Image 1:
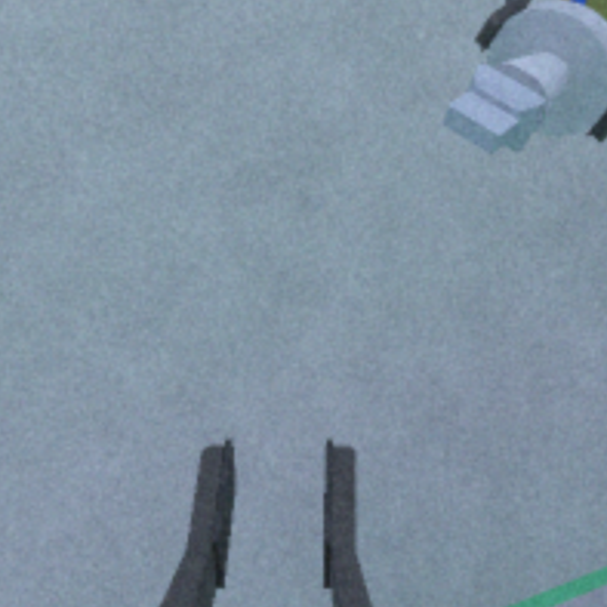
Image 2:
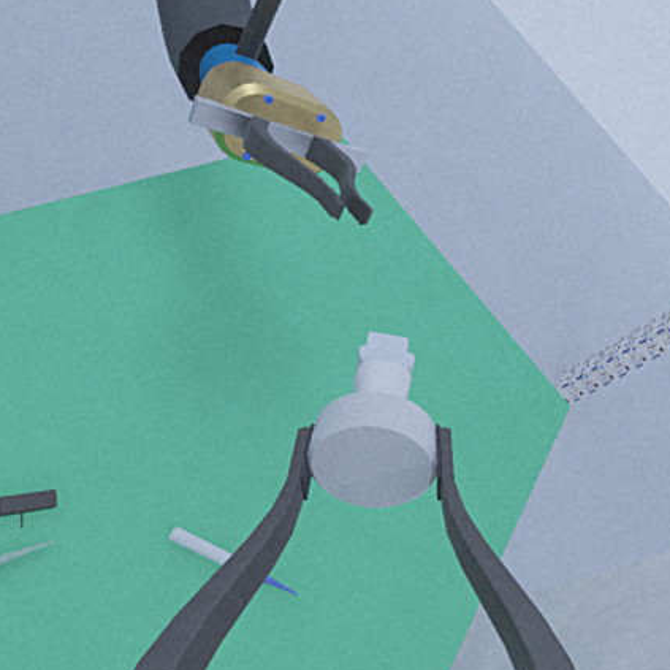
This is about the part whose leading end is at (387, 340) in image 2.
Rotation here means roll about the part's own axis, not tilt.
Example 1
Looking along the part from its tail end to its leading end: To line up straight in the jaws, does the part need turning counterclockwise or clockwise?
Counterclockwise
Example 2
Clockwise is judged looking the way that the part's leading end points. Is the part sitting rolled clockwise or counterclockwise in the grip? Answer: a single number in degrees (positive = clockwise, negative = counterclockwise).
11
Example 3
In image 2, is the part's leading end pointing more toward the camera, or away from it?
Away
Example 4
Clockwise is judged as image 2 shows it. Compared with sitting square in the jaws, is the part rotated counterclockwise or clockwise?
Clockwise
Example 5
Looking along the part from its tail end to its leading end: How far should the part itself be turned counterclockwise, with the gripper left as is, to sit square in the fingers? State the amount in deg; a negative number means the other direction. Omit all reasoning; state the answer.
11
